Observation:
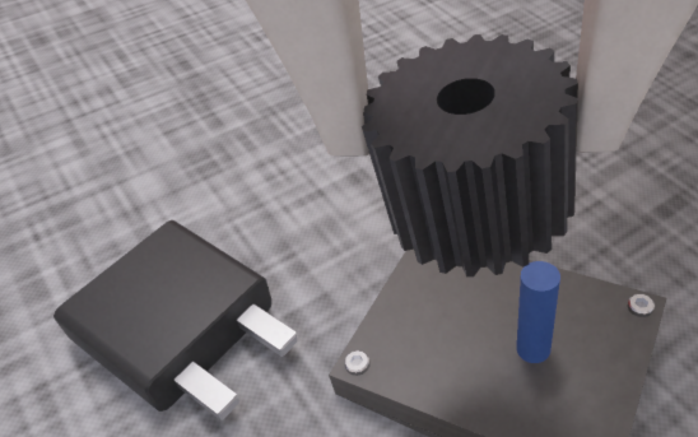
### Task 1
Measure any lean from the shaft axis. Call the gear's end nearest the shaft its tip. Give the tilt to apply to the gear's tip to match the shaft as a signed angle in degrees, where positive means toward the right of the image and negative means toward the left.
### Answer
-5°
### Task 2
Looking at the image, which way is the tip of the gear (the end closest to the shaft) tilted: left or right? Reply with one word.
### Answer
right
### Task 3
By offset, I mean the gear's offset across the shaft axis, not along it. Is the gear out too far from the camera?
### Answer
No
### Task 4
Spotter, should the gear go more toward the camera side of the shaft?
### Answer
No
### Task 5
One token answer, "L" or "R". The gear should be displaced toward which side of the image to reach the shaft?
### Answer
R
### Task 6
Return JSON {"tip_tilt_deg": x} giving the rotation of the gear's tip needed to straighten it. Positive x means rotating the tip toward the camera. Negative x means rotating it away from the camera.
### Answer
{"tip_tilt_deg": 3}
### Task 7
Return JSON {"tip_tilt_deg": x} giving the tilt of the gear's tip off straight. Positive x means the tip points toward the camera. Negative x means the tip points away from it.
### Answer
{"tip_tilt_deg": -3}
